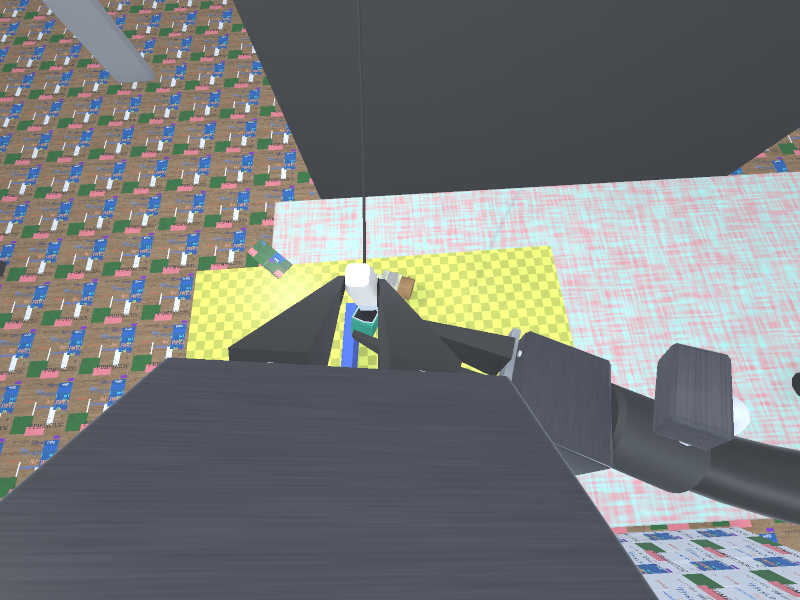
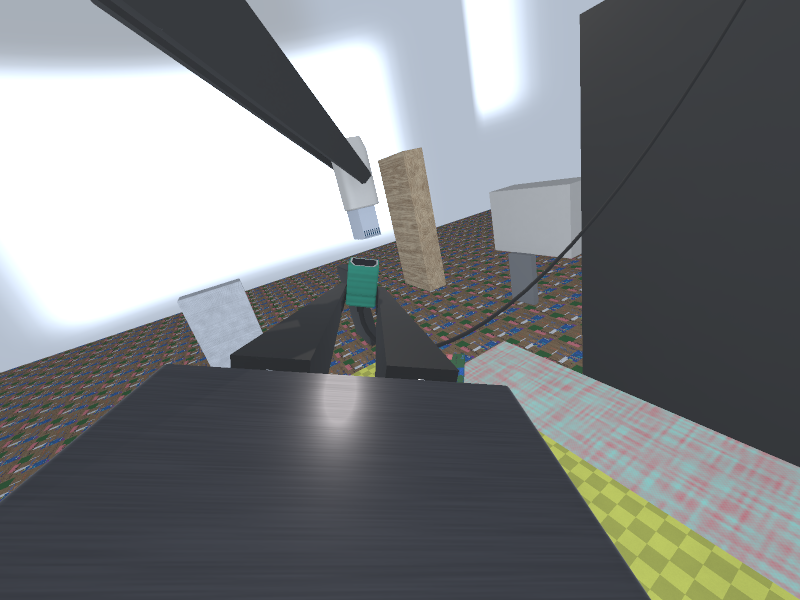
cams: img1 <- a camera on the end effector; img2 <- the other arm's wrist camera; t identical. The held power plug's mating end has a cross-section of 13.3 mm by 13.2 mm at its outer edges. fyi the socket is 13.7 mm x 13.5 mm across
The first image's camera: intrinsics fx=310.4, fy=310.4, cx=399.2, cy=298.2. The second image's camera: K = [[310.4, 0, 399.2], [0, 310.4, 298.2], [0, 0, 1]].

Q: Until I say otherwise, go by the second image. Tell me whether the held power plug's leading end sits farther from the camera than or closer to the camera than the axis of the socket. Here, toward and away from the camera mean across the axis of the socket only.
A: closer
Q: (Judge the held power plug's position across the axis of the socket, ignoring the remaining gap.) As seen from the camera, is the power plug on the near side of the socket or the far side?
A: near
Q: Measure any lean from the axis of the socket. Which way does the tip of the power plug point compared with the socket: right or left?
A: Right
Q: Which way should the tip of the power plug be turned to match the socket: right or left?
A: Left
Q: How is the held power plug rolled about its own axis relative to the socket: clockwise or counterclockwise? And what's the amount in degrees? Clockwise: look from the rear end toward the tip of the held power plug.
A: counterclockwise, 21.7°
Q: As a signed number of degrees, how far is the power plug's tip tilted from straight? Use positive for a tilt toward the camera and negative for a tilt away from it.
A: +5.2°
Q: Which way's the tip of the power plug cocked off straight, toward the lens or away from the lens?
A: Toward
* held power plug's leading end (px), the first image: (371,301)
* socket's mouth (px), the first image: (366,313)
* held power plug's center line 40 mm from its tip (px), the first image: (359,279)
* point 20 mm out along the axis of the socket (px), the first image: (368,297)
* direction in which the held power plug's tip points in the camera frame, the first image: [0.07, 0.31, 0.95]
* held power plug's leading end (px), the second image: (369,236)
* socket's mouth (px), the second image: (364,262)
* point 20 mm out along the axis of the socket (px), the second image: (367,226)
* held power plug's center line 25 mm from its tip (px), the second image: (356,188)
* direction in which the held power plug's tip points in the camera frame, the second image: [0.22, 0.93, 0.30]
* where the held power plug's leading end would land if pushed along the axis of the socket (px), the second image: (366,263)
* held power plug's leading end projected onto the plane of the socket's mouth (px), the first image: (369,312)
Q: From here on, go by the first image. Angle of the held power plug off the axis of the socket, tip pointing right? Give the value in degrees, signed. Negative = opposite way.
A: 11.1
